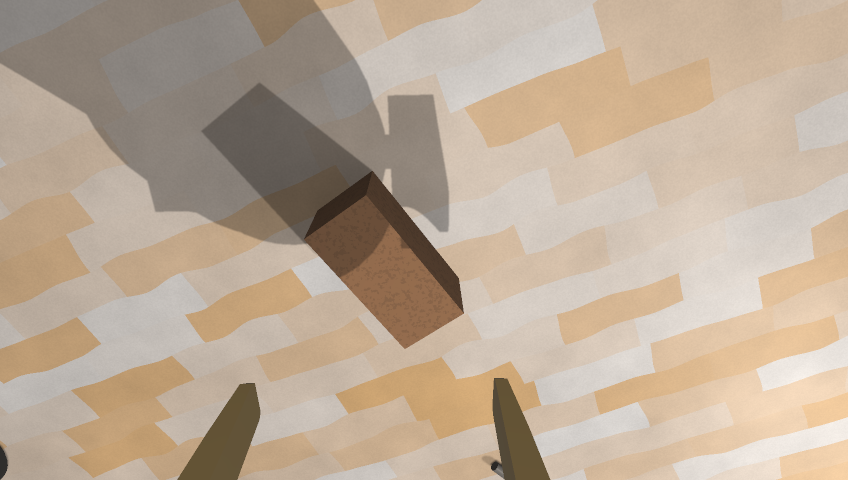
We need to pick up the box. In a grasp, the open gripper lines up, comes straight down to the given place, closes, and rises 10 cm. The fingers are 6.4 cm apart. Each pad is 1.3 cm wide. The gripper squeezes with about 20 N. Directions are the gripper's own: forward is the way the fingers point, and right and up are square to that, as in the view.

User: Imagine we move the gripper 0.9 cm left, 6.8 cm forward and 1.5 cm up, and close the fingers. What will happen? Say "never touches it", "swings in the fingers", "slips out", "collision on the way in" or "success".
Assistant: success

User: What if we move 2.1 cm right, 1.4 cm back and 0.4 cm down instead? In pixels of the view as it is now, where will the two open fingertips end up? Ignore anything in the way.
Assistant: (329, 447) and (585, 442)

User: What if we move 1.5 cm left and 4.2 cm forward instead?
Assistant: (250, 312) and (435, 309)

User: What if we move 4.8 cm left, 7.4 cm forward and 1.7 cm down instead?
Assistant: (200, 305) and (353, 302)

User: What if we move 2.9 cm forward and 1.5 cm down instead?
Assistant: (289, 370) and (479, 366)
